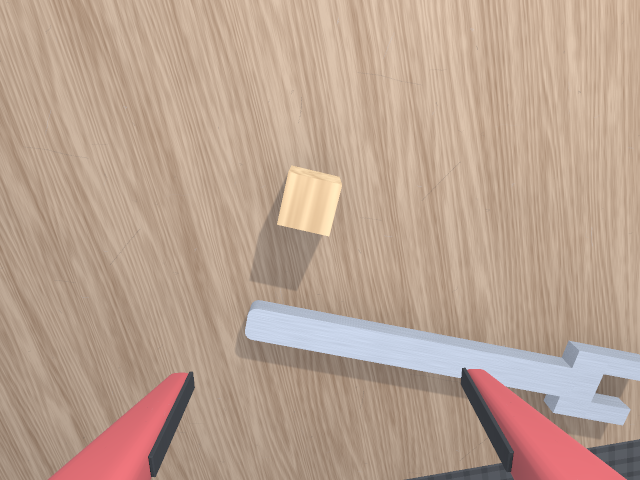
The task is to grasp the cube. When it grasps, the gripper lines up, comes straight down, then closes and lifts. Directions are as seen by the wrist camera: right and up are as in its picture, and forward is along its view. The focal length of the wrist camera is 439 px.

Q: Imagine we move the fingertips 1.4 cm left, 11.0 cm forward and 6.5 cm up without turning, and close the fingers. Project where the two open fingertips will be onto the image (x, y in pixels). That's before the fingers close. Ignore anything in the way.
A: (227, 198) and (372, 196)

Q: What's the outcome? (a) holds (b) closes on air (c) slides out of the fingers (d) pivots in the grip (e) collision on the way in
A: a

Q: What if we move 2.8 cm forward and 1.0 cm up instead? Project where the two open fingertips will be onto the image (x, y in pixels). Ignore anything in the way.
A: (216, 326) and (436, 323)

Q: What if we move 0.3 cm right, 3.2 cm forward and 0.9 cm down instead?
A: (225, 375) and (440, 373)

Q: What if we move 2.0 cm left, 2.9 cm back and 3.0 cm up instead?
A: (71, 292) and (414, 288)

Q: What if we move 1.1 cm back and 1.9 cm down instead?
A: (183, 462) and (473, 458)

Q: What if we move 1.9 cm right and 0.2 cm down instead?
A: (257, 384) and (524, 380)

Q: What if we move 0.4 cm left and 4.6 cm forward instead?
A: (217, 342) and (415, 340)

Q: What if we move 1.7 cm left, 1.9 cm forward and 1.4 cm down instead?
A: (160, 403) and (393, 400)
